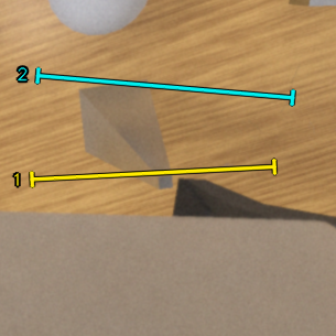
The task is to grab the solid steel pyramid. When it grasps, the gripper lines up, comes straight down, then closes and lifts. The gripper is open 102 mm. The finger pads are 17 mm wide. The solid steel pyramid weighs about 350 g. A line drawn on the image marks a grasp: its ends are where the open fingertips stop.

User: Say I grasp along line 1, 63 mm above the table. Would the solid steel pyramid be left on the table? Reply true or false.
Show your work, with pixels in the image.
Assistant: Open fingertips: (32, 179) and (274, 166)
Way in: clear.
The fingers overlap it by 19 mm from their tips.
Width at the pads: 12 mm
Once gripped, the pads press on it about 10° from head-on.
Weight: about 350 g
Center of mass: (126, 130), 1 mm horizontally from the middle of where it's gripped
The pads can hold that.
Answer: false
